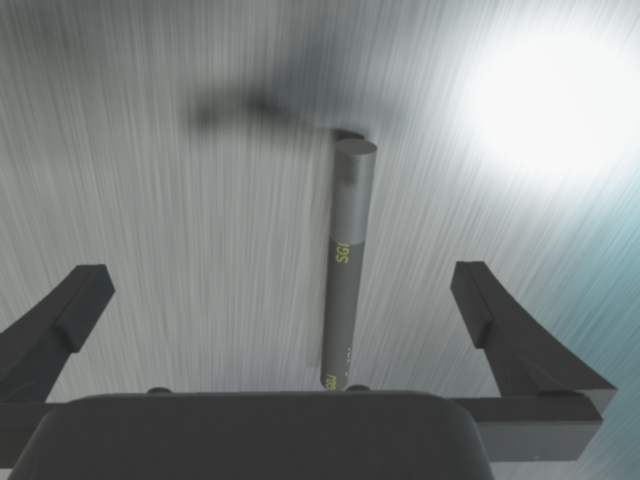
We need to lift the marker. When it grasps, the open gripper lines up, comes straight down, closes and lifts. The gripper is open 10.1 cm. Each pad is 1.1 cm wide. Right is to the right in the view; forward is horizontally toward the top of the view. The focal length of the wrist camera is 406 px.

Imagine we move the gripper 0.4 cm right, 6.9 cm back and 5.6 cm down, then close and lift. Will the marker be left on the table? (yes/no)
no

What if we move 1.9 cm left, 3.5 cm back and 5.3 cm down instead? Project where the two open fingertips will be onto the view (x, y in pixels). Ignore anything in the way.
[139, 261] and [362, 259]

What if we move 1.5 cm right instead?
[163, 276] and [503, 273]

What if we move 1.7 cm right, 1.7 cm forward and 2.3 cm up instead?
[122, 284] and [566, 280]

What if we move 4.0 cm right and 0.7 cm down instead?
[249, 261] and [572, 258]
